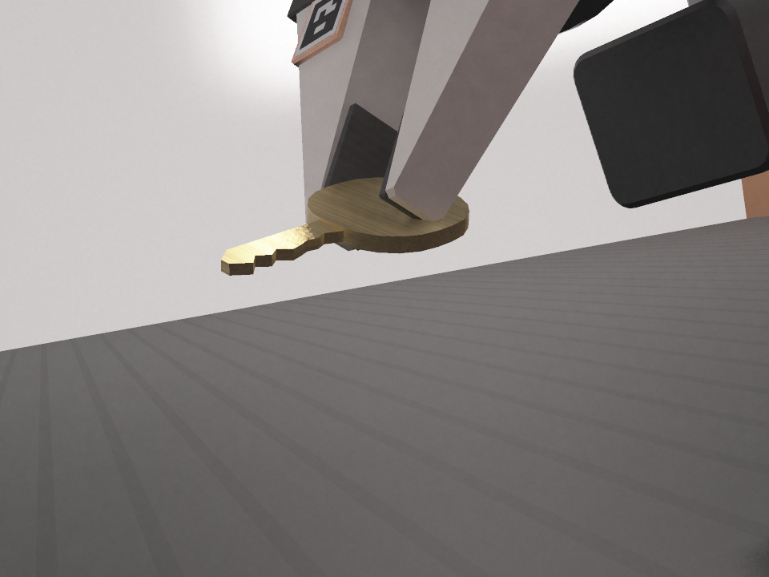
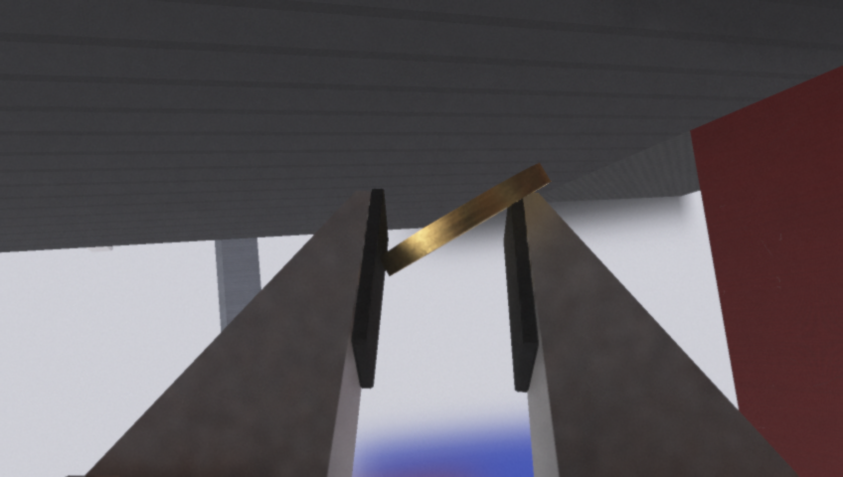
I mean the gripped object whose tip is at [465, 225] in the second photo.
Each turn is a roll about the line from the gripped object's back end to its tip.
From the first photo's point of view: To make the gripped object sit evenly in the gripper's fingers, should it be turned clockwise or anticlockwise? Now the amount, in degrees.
31 degrees anticlockwise
